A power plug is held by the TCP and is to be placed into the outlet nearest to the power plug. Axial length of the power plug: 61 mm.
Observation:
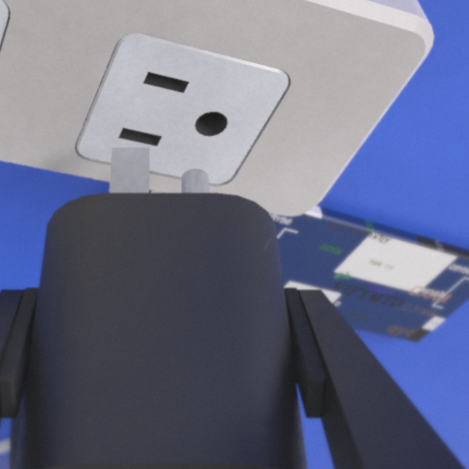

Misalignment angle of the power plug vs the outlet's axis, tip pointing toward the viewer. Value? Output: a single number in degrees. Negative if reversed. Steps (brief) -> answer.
If it were straight, the power plug would be seen about 46° from end-on
It's seen about 44° from end-on
Its back end leans 46 - 44 = 2° toward the viewer, so its tip points away from the viewer
Answer: -2
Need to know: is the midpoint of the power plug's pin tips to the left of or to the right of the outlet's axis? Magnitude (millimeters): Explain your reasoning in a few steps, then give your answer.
Tip at (161, 176), outlet at (180, 117)
Gap along the axis ≈ 6.5 mm
Pushed straight in, it lands at (157, 151)
Its miss has a component of 27.4 px to the left
Scale that way ≈ 5.67 px/mm
Offset = 27.4 / 5.67 = 4.8 mm
Answer: 4.8 mm left
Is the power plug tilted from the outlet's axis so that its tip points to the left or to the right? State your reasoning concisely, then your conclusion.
Tip at (161, 176)
50 mm back along its center line: (161, 439)
If it were straight, that would be at (197, 442)
The difference has a component of 34.6 px to the left
At about 7.54 px/mm, that's 34.6 / 7.54 = 4.6 mm
Its back end leans asin(4.6 / 50) = 5° that way, so its tip points to the right
Answer: Right
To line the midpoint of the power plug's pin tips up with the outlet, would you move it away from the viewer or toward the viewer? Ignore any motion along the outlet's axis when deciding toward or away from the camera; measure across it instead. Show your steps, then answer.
Tip at (161, 176), outlet at (180, 117)
Gap along the axis ≈ 6.5 mm
Pushed straight in, it lands at (157, 151)
Its miss has a component of 30.2 px away from the viewer
Scale that way ≈ 4.18 px/mm
Offset = 30.2 / 4.18 = 7.2 mm
Answer: Toward
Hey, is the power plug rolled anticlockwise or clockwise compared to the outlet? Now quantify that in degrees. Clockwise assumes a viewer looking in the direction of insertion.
21° anticlockwise
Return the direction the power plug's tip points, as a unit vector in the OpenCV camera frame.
[0.00, -0.71, 0.70]
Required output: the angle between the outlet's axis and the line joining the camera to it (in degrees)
42
